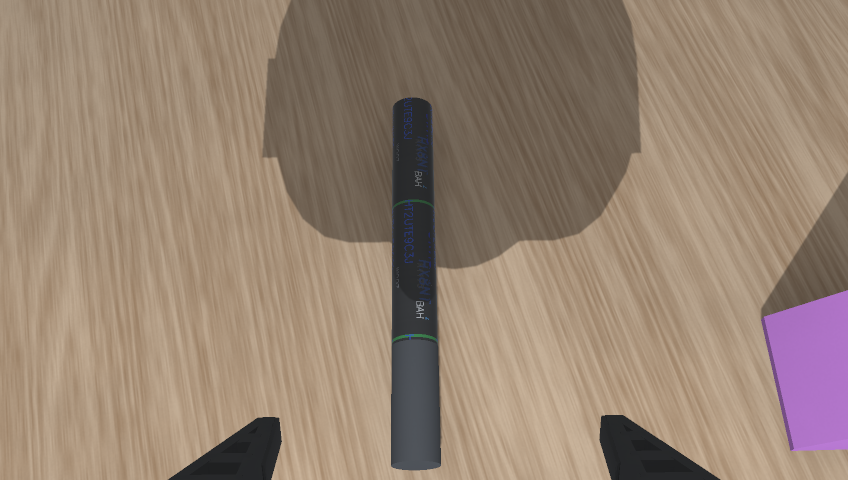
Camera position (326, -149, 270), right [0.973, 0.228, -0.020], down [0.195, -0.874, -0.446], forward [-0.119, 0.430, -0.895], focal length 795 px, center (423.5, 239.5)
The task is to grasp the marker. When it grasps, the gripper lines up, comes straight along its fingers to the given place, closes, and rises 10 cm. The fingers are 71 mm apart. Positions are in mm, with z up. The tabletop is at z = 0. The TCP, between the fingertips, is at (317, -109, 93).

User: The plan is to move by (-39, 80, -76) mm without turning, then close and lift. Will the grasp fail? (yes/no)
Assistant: yes

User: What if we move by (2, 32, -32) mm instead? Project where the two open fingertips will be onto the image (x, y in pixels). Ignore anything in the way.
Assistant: (343, 344) and (601, 342)
